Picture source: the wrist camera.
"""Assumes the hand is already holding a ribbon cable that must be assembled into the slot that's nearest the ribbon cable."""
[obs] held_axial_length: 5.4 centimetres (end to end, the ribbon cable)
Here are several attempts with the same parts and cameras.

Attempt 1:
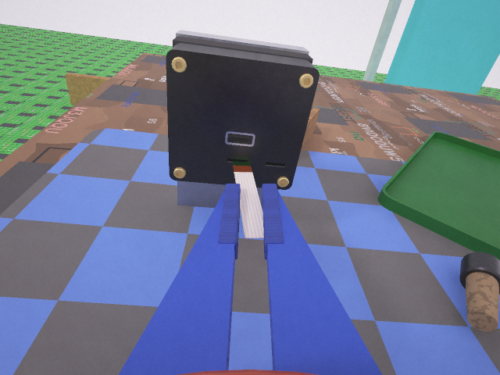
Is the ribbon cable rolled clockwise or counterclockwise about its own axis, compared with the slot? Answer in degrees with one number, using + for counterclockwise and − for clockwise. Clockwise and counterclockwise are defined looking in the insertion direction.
0.9
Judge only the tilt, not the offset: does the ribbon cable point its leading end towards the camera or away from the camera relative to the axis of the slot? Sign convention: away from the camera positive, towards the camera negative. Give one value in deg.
-1.0
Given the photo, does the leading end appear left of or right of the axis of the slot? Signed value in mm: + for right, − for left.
1.9
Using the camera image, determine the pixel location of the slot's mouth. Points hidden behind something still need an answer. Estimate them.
[237, 161]
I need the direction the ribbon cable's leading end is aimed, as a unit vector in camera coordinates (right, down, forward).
[-0.13, -0.57, 0.81]

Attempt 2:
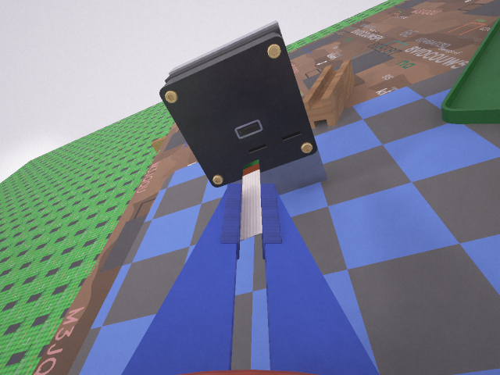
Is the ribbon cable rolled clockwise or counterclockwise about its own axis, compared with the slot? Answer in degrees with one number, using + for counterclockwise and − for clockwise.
3.8
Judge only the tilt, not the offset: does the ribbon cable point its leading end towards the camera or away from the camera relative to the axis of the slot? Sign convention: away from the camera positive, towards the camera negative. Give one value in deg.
0.0
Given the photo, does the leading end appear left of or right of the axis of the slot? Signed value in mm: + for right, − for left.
-3.4
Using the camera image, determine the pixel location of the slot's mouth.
[257, 148]
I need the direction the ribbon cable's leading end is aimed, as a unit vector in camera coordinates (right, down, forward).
[0.01, -0.55, 0.83]
